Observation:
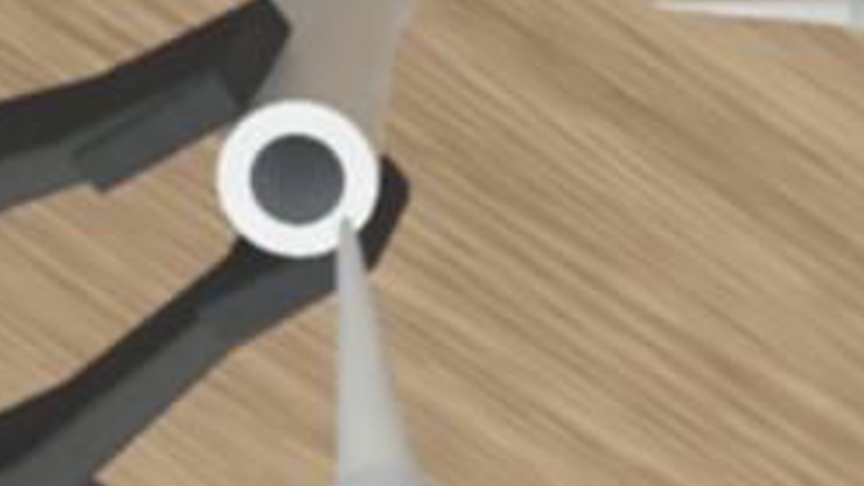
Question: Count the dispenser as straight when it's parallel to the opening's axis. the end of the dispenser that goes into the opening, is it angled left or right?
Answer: left

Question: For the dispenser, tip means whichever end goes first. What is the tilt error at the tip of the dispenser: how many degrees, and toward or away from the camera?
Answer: 3° toward the camera

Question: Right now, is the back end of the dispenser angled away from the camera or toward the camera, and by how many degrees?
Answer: Away from the camera, 3 degrees

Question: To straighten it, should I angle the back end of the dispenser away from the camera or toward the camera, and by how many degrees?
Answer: Toward the camera, 3 degrees

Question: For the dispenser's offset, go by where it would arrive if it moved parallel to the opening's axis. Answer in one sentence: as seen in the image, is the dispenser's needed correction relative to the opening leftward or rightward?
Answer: Its needed correction is leftward.

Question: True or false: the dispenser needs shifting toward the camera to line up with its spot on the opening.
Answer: False
